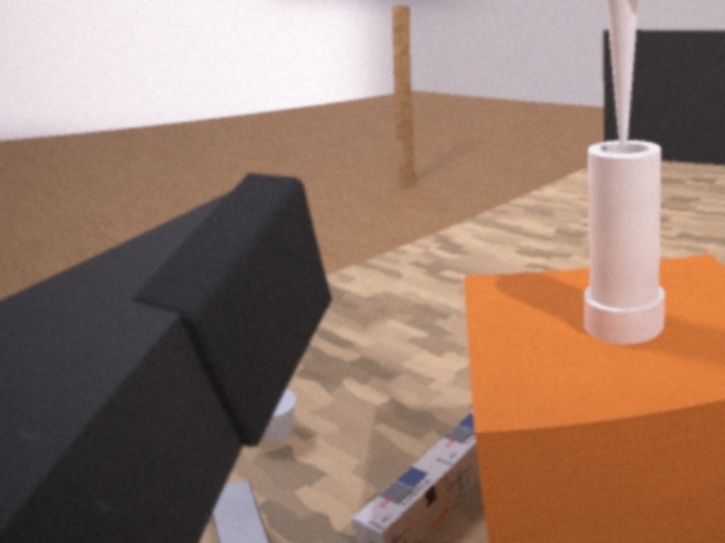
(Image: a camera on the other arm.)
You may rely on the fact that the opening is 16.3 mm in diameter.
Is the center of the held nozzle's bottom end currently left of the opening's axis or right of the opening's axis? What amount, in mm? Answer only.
0 mm
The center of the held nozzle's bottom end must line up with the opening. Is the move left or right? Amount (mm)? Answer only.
0 mm
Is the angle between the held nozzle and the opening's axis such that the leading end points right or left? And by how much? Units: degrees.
0°
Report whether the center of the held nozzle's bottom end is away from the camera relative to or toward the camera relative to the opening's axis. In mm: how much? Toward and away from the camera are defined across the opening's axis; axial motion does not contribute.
Hard to tell from this view: probably between 9 mm toward and 1 mm away. A closer look or another angle would help.
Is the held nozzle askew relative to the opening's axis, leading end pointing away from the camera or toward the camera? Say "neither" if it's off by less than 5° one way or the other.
neither
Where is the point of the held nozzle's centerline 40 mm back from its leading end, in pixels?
(622, 20)
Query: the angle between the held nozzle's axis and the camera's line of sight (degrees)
77°
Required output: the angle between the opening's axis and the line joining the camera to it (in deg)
77°
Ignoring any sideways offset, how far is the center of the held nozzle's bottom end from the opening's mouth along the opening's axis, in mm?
1 mm
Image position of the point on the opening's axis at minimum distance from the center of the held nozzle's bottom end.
(624, 145)
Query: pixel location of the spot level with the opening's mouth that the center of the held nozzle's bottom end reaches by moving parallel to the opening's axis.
(623, 148)
